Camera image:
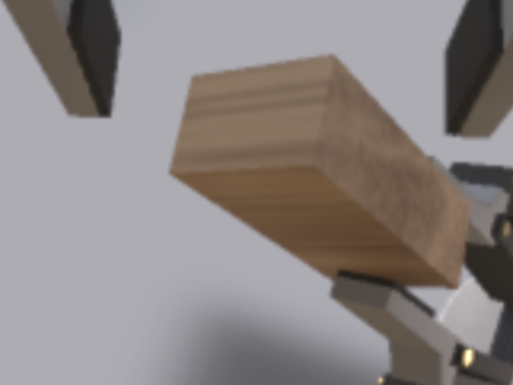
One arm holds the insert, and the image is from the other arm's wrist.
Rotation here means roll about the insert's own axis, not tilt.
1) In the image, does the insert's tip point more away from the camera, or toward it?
toward

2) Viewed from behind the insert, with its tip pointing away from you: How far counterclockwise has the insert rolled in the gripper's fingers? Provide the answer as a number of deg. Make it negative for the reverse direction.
-9

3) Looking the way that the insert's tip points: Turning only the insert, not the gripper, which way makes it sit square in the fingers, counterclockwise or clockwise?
counterclockwise

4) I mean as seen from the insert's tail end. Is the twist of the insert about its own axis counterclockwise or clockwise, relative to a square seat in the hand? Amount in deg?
clockwise, 9°
